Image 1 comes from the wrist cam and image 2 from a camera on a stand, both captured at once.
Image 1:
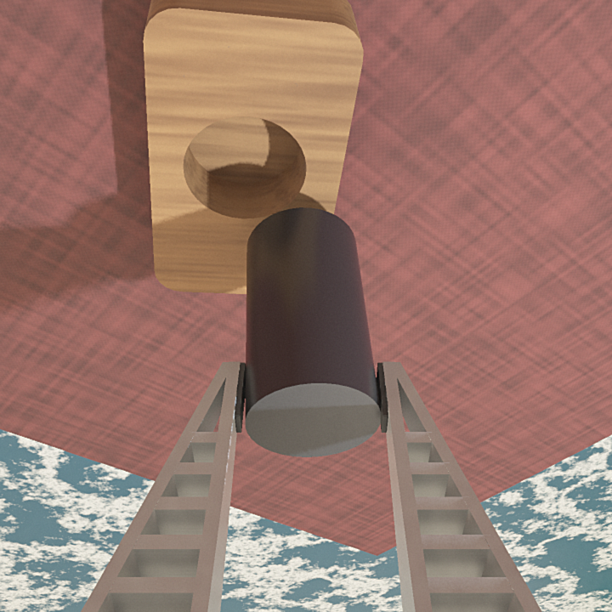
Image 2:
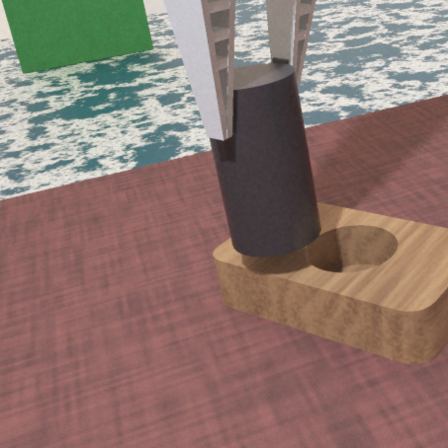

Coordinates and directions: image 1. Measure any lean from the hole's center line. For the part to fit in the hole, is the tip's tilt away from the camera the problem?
No
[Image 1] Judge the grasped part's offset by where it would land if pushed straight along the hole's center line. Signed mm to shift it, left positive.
14.0 mm
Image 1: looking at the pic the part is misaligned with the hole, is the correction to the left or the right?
to the left
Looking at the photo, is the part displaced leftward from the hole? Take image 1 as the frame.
No
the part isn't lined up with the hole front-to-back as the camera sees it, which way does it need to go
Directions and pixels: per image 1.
forward, toward the camera
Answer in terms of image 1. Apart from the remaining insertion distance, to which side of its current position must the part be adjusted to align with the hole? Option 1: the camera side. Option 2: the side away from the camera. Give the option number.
1
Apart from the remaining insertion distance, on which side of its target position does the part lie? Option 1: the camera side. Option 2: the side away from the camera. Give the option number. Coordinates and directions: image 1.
2
